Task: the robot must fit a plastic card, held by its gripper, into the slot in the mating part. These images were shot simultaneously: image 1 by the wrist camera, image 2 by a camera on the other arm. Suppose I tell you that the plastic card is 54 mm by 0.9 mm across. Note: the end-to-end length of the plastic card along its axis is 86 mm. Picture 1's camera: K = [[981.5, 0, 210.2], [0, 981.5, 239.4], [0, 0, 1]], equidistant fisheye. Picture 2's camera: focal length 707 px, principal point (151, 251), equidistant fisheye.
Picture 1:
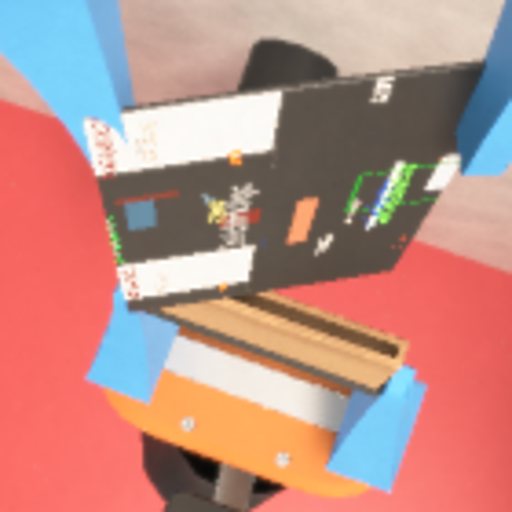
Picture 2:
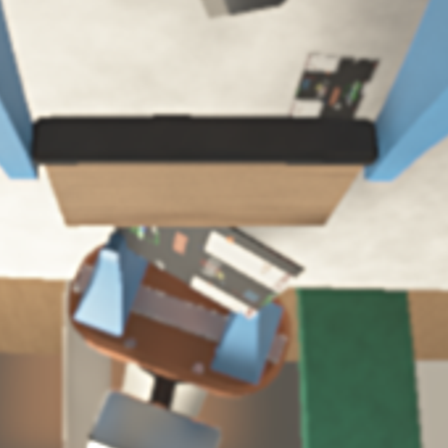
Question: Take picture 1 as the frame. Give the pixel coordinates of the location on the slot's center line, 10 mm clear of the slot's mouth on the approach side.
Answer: (269, 295)

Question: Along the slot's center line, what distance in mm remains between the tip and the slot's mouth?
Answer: 3 mm

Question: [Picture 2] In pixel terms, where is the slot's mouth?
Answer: (195, 214)

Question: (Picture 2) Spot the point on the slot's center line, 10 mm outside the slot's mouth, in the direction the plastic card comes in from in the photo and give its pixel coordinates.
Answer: (193, 229)

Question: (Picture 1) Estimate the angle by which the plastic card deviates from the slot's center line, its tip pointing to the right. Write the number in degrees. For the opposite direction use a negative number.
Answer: -3

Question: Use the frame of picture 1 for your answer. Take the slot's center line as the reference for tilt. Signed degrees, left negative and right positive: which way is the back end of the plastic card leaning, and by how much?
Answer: +3°

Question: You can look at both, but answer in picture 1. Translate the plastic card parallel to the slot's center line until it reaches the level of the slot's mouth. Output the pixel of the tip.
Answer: (261, 293)

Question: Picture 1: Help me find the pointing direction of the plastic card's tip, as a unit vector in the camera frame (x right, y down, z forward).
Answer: [-0.02, 0.33, 0.94]

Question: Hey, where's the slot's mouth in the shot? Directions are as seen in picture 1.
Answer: (268, 305)

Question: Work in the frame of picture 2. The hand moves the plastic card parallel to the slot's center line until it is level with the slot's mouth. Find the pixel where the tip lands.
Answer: (204, 207)

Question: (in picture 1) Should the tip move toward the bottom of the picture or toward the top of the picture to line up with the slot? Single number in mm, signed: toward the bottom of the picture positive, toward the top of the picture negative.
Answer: 3

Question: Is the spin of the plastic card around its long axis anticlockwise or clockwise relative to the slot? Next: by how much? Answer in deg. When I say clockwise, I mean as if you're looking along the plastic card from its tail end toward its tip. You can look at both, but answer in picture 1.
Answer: anticlockwise, 30°

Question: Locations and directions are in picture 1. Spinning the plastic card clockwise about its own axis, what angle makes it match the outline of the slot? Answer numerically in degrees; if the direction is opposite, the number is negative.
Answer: 30

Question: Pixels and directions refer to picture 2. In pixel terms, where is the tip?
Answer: (204, 211)

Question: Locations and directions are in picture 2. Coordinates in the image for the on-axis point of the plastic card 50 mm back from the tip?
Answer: (189, 257)

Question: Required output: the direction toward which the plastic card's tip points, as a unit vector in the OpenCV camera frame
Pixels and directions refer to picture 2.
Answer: [0.01, -0.22, -0.98]

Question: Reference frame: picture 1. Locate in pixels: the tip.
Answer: (262, 290)

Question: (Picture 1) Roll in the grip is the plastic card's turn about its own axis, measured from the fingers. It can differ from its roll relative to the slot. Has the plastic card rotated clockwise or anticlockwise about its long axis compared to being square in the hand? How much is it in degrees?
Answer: anticlockwise, 10°

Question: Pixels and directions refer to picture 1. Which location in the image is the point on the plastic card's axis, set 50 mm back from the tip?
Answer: (284, 197)

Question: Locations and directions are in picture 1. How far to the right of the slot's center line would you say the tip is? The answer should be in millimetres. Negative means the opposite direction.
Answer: -1

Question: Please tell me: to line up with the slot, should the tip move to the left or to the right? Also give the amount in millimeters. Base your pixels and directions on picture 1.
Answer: right, 1 mm

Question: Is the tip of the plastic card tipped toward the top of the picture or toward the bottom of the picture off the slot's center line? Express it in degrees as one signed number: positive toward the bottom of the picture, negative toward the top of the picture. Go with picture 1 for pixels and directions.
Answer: 4
